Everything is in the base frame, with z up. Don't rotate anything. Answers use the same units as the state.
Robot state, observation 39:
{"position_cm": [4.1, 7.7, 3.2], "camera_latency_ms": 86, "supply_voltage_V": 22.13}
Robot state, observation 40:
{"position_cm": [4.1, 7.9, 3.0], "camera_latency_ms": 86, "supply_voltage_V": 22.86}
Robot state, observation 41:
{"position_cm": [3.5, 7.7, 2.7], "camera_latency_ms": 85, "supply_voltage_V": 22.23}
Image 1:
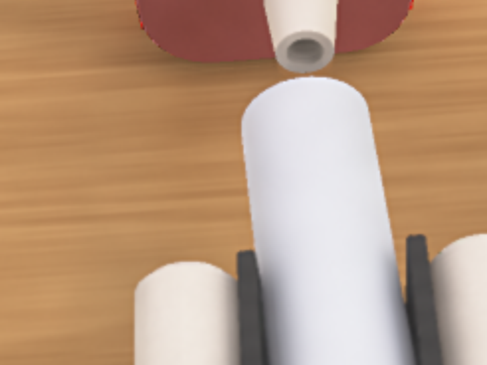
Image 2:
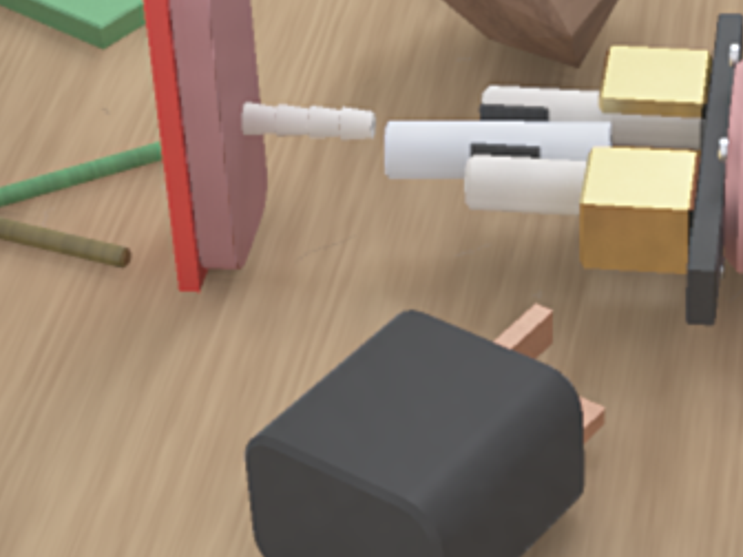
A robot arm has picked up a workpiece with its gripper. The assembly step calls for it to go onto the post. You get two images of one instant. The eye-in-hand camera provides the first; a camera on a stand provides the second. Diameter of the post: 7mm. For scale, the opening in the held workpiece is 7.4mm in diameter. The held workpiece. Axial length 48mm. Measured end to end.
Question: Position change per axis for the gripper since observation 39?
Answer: [-0.6, 0.0, -0.5]

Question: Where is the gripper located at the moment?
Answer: [3.5, 7.7, 2.7]
